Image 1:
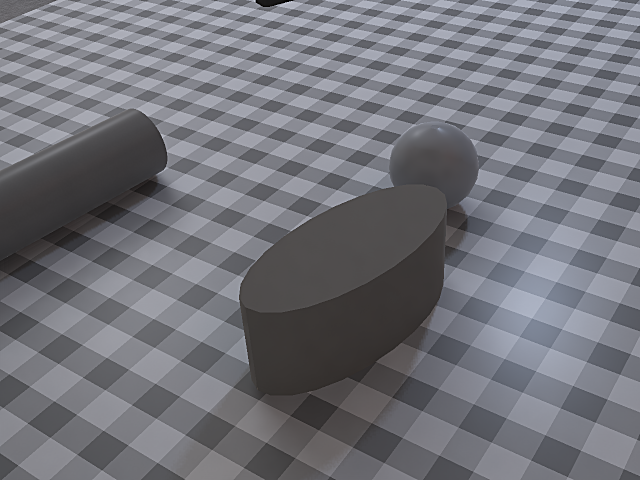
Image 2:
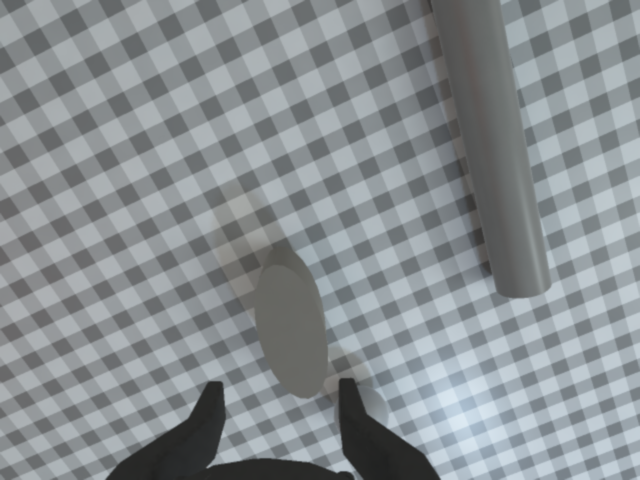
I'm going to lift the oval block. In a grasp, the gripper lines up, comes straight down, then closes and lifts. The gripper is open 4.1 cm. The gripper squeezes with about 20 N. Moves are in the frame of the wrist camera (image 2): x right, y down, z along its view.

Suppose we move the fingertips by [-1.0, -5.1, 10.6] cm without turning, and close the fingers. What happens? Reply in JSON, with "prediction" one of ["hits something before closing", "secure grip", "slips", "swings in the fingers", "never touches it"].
{"prediction": "slips"}
